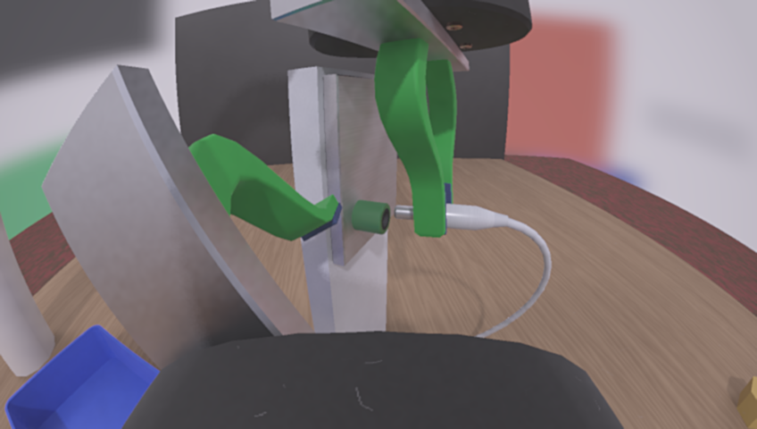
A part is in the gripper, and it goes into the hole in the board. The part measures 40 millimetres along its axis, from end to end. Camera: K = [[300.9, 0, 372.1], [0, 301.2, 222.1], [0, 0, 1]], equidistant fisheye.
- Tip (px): x=394, y=211
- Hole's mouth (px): x=385, y=219
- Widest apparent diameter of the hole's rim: 15 px
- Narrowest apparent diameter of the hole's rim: 5 px
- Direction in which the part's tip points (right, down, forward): [-0.98, -0.08, 0.18]
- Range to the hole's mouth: 12.1 cm
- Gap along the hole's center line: 3.1 mm
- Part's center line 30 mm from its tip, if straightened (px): x=469, y=223
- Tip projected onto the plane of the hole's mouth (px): x=387, y=210
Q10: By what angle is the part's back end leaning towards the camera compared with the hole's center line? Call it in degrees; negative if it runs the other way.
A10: -10.8
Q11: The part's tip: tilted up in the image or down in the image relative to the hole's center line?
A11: Down
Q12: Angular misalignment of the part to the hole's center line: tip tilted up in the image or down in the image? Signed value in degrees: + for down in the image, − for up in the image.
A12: 4.0
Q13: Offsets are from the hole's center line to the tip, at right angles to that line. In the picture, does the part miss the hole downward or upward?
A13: It misses upward in the picture.
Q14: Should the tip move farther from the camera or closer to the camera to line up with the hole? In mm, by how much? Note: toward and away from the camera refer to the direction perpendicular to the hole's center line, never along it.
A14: Closer, 0.6 mm
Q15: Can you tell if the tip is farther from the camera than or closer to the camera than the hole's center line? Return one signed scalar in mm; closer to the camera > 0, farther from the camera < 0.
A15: -0.6
